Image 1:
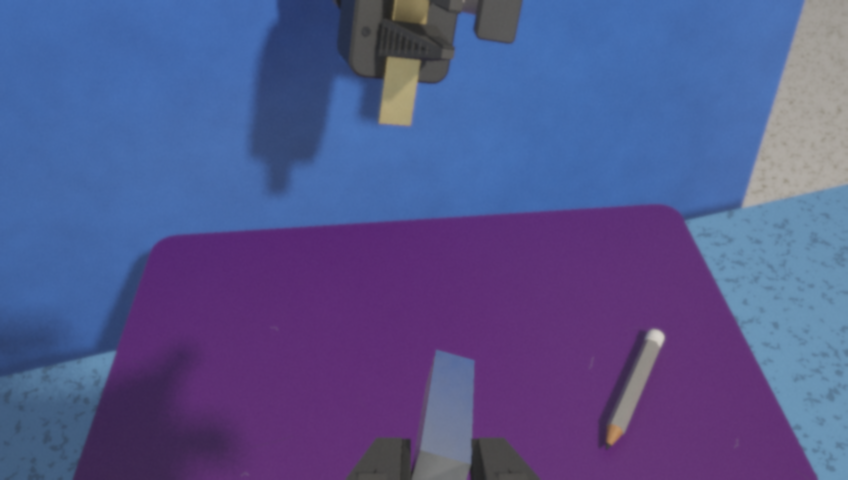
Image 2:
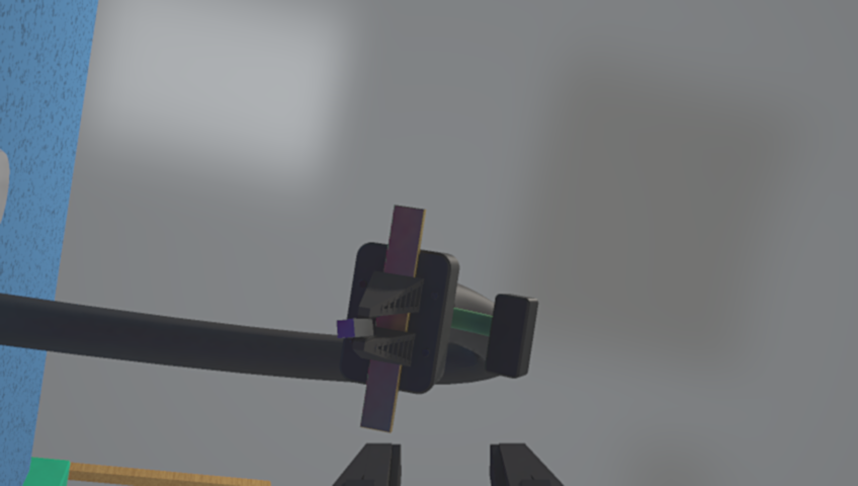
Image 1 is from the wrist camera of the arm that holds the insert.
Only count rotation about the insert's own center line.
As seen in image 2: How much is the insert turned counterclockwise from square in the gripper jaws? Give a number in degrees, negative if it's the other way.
15

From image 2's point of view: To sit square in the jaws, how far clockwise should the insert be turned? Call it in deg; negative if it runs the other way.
15

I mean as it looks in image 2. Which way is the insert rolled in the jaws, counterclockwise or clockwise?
counterclockwise

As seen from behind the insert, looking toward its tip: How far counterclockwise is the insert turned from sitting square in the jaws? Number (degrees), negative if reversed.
-15
